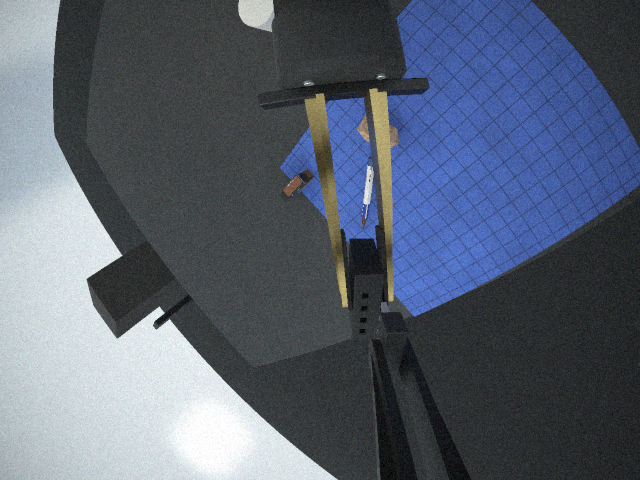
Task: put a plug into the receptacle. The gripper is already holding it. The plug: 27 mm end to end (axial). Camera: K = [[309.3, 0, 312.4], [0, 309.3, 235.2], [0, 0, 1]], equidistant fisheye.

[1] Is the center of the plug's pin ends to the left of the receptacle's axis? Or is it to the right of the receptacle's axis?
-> right
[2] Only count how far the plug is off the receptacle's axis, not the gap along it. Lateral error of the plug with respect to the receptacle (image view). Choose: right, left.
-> Right
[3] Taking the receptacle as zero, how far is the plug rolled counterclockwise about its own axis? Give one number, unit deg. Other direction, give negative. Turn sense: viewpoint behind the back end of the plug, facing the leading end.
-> -2.4
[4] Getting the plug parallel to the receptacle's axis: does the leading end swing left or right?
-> right
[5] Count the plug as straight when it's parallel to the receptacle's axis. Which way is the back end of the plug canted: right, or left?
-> It's canted right.
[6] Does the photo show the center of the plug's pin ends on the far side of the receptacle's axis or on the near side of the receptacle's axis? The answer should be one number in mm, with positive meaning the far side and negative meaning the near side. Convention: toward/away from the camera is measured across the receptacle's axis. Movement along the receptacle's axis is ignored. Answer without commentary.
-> -1
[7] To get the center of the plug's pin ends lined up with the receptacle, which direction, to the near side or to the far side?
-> far side
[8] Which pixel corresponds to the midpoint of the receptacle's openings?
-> (364, 314)
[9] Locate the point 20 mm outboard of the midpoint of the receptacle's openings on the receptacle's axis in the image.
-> (368, 341)
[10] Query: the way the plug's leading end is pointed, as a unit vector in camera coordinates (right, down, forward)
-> [0.00, -0.36, 0.93]
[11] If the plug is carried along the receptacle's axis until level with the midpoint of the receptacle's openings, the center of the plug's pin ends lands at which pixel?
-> (377, 310)
